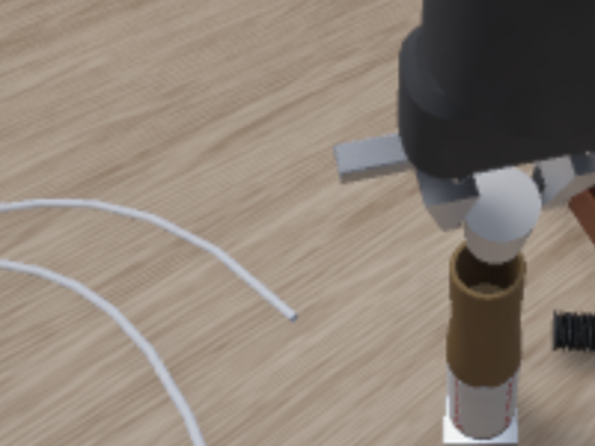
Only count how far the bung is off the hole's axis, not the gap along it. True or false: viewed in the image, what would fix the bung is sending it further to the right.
False
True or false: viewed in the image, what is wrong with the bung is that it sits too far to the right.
True
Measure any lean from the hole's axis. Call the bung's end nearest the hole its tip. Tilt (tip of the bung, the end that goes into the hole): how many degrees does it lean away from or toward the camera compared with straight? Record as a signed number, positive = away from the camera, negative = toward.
17°
